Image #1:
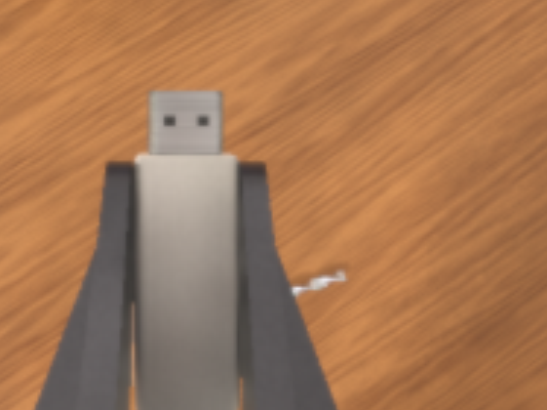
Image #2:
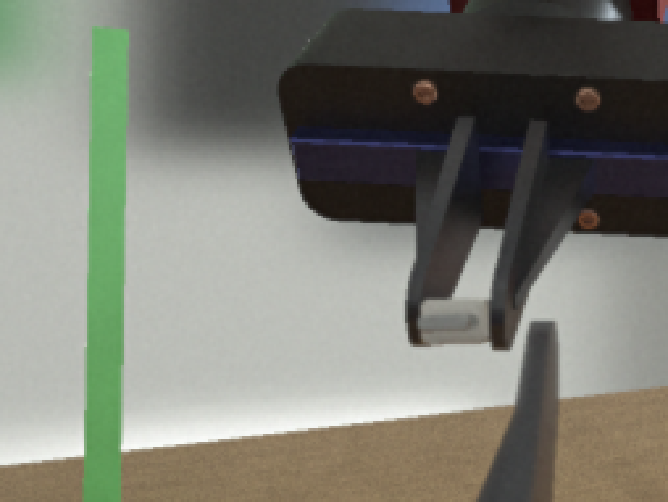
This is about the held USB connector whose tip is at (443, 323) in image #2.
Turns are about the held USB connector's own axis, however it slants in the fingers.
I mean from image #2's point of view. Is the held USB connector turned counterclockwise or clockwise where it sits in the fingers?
Counterclockwise
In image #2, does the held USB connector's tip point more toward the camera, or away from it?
Toward
